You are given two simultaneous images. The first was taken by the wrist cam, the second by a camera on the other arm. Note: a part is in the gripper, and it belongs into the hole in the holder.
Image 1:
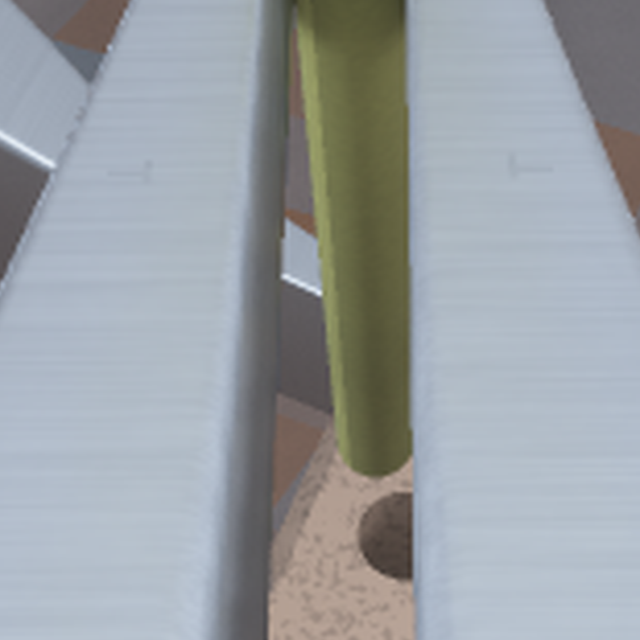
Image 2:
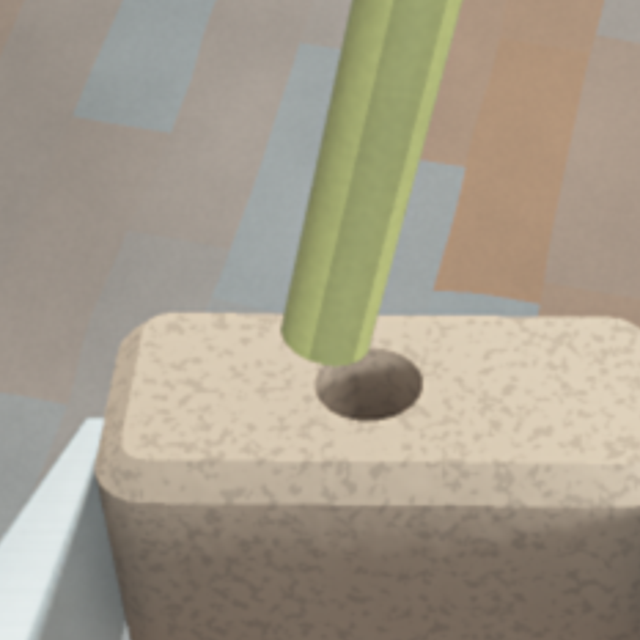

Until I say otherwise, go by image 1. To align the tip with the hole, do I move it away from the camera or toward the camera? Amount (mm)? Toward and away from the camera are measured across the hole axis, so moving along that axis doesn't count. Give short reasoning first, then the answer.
Image 1: tip at (376, 439), hole at (407, 535)
Image 2: tip at (325, 335), hole at (368, 383)
Let g be the gap along the axis, d the offset away from image 1's camera, and s the offset to the right in image 1
s ≈ -3.1 mm
In image 1 it looks 7.7 mm out along the axis: 0.5 g + 0.87 d + 0.01 s = 7.7
In image 2 it looks 3.6 mm out along the axis: 0.74 g - 0.17 d + 0.66 s = 3.6
Solving: g = 8.5 mm, d = 4.0 mm
Answer: toward, 4.0 mm

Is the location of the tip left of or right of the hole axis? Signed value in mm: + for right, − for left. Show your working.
Tip at (376, 439), hole at (407, 535)
Gap along the axis ≈ 8.6 mm
Pushed straight in, it lands at (373, 492)
Its miss has a component of 35.8 px left
Scale that way ≈ 11.57 px/mm
Offset = 35.8 / 11.57 = 3.1 mm
Answer: -3.1

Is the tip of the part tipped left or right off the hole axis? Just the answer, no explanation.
right

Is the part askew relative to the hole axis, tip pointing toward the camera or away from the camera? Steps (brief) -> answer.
Tip at (376, 439)
50 mm back along its center line: (361, 190)
If it were straight, that would be at (392, 53)
The difference has a component of 126.2 px toward the camera
At about 11.23 px/mm, that's 126.2 / 11.23 = 11.2 mm
Its tail end leans asin(11.2 / 50) = 13° that way, so its tip points away from the camera
Answer: away
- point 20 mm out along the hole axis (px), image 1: (415, 406)
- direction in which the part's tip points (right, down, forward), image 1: [0.02, 0.55, 0.84]
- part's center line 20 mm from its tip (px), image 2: (382, 101)
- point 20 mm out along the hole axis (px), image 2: (362, 173)
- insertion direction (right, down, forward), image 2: [-0.02, 0.69, 0.72]
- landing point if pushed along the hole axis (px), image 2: (330, 420)

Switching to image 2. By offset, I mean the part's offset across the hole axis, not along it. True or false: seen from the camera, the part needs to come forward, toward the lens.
False

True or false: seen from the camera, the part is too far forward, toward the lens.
True
